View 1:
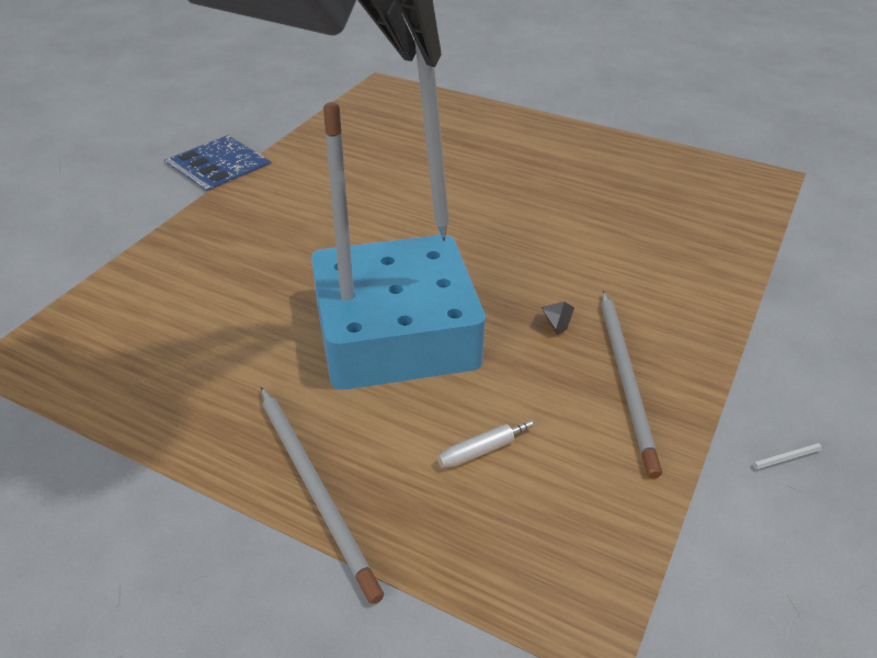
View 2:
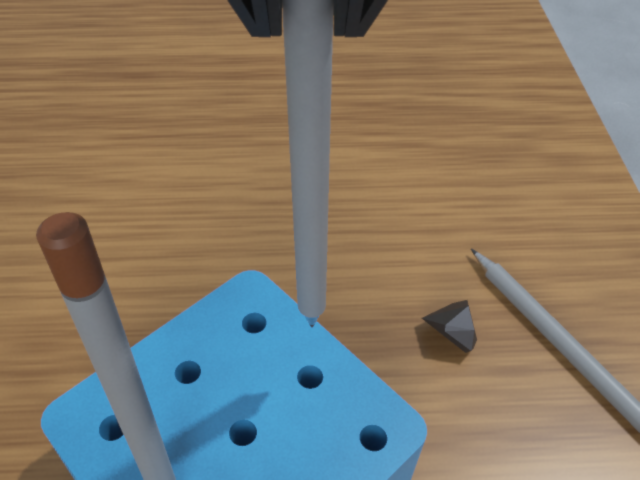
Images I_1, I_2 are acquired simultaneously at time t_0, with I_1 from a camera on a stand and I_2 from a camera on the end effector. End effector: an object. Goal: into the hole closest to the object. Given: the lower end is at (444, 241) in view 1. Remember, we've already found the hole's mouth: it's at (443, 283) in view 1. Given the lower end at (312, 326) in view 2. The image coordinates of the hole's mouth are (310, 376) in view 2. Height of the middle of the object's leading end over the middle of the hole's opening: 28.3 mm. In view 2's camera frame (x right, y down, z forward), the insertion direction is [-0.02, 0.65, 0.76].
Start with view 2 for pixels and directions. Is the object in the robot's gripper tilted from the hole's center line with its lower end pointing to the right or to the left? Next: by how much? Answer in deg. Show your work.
Lower end at (312, 326)
50 mm back along its center line: (310, 225)
If it were straight, that would be at (317, 202)
The difference has a component of 5.4 px to the left
At about 4.59 px/mm, that's 5.4 / 4.59 = 1.2 mm
Its rear end leans asin(1.2 / 50) = 1° that way, so its lower end points to the right
So: 1 degree right
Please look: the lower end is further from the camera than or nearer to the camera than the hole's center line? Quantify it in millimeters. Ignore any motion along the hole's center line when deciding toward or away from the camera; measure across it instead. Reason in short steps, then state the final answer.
View 2: lower end at (312, 326), hole at (310, 376)
View 1: lower end at (444, 241), hole at (443, 283)
Let g be the gap along the axis, d the offset away from view 2's camera, and s the offset to the right in view 2
s ≈ -0.1 mm
In view 2 it looks 13.7 mm out along the axis: 0.48 g + 0.88 d = 13.7
In view 1 it looks 22.4 mm out along the axis: 0.79 g + 0.52 d - 0.33 s = 22.4
Solving: g = 28.2 mm, d = 0.2 mm
So: 0.2 mm further
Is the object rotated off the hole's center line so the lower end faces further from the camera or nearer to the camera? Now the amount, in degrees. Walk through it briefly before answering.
If it were straight, the object would be seen about 33° from end-on
It's seen about 25° from end-on
Its rear end leans 33 - 25 = 8° nearer to the camera, so its lower end points further from the camera
So: 8 degrees further
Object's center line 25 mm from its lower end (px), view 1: (440, 203)
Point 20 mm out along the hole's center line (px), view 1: (443, 253)
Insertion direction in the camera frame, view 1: [-0.01, 0.75, 0.66]
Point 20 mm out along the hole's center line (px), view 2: (311, 342)
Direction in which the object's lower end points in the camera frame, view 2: [0.01, 0.55, 0.84]
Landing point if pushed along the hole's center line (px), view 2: (309, 376)
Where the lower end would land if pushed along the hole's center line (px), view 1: (443, 283)
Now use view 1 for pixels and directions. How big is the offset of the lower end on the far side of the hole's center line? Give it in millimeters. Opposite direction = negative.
0.0
